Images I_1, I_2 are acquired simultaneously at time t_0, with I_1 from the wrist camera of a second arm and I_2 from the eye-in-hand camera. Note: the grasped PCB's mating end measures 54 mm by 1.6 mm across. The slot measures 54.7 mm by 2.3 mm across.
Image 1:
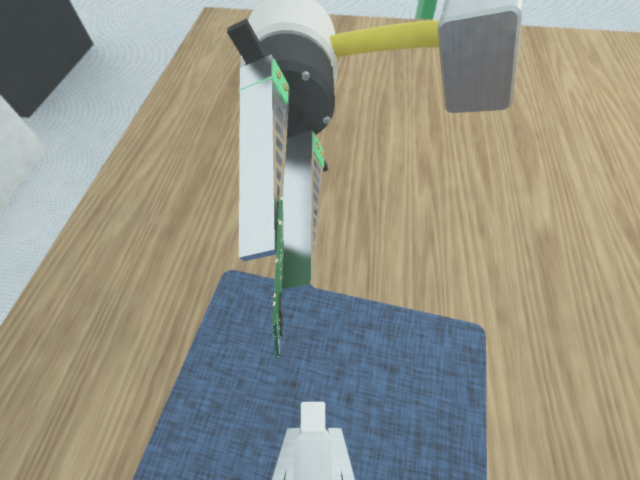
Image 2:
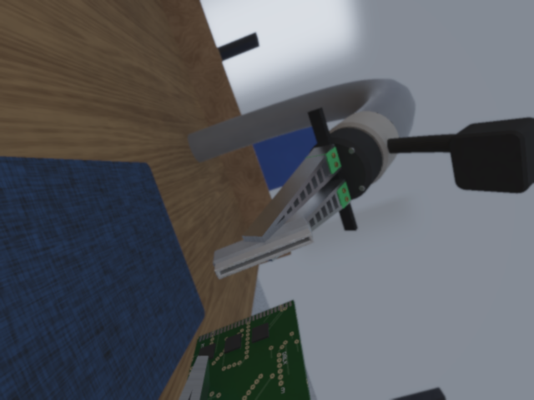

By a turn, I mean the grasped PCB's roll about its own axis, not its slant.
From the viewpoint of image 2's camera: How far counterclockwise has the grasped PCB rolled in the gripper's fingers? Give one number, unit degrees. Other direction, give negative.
27
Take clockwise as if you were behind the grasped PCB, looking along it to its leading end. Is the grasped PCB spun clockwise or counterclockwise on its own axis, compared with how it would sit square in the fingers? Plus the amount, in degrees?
27° counterclockwise
